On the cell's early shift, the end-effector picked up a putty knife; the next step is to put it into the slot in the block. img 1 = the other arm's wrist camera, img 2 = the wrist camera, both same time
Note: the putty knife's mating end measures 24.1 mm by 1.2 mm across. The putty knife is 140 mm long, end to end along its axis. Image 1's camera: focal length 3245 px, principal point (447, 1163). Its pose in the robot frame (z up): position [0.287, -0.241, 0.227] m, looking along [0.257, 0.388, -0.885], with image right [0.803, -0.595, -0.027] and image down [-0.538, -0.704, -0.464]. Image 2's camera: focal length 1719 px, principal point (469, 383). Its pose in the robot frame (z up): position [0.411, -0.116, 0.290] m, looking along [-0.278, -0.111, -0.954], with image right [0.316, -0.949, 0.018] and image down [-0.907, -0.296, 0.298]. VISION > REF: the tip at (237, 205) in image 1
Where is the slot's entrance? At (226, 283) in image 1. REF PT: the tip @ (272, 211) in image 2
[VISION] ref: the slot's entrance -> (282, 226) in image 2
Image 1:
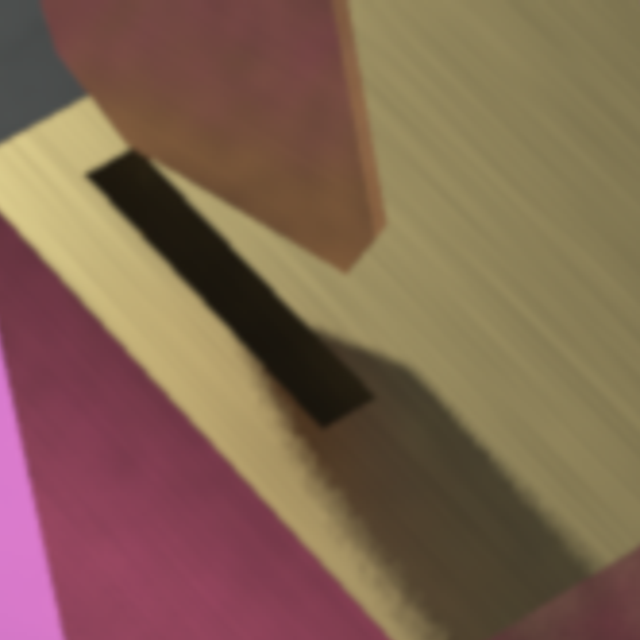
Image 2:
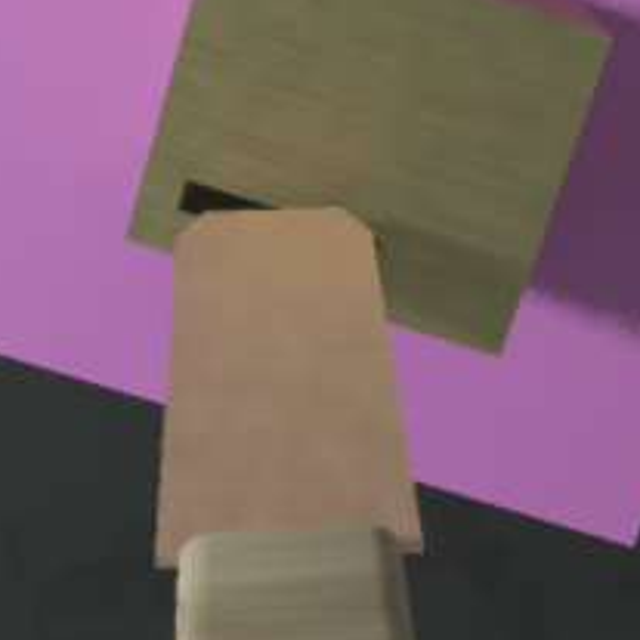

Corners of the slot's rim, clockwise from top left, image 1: (82, 174), (136, 144), (377, 397), (322, 430)
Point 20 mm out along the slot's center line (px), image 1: (196, 43)
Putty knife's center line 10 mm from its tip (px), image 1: (215, 119)
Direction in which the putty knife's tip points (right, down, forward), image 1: [0.07, 0.23, 0.97]
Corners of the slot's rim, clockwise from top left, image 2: (186, 179), (386, 243), (376, 273), (177, 210)
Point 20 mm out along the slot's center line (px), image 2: (268, 262)
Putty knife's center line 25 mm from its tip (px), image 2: (277, 302)
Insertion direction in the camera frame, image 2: [-0.02, -0.30, 0.95]
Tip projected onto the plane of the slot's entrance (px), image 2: (275, 205)
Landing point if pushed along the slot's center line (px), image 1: (242, 250)
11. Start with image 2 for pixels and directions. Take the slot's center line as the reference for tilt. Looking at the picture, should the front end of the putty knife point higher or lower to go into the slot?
lower
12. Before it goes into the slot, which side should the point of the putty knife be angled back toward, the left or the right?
It should be angled back toward the right.
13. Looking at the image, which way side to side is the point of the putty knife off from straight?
Left
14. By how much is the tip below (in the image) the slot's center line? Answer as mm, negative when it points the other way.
-3
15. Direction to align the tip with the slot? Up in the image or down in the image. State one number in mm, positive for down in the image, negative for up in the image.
3
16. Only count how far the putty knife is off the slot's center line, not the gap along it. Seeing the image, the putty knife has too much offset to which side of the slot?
The left
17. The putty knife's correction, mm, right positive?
1 mm
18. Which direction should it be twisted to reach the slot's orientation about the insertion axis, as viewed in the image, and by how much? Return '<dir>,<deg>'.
clockwise,18
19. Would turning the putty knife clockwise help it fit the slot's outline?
Yes.
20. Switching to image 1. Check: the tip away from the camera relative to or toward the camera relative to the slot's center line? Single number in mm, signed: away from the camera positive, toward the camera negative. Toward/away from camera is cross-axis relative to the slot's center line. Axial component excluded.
3
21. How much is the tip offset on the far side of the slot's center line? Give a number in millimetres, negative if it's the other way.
3
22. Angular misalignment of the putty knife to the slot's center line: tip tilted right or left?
Right
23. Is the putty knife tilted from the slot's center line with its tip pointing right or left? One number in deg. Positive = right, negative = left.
4
